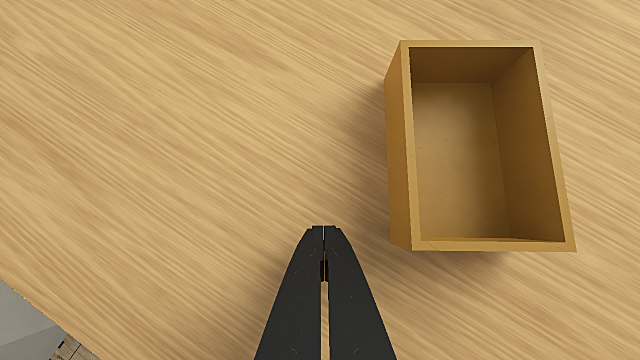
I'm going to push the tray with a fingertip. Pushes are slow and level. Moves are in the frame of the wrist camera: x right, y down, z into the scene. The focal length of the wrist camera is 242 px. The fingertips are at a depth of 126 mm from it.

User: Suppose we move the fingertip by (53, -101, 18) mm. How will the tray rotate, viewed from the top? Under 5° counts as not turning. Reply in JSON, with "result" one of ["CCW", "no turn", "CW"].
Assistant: {"result": "CW"}
